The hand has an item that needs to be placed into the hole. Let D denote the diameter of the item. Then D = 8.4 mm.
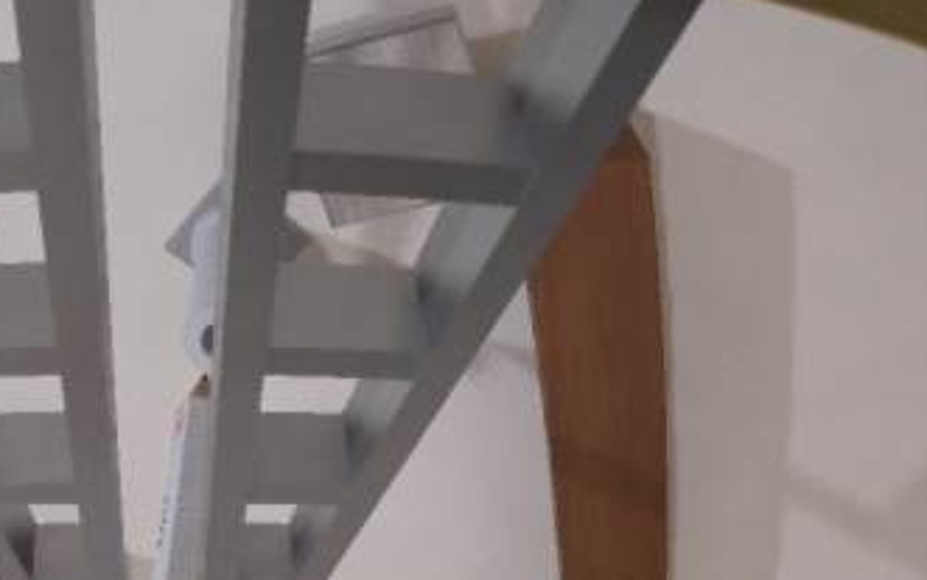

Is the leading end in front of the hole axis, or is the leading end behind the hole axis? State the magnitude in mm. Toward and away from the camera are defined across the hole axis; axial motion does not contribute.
1 mm behind
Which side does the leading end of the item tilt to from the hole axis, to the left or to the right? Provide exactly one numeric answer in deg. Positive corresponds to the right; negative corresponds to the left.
-1
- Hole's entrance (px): (227, 343)
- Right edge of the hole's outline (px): (252, 346)
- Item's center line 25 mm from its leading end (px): (195, 459)
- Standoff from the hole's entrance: 11 mm
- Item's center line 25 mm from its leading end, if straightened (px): (192, 460)
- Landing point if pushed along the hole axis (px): (209, 343)
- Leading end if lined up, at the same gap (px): (223, 375)
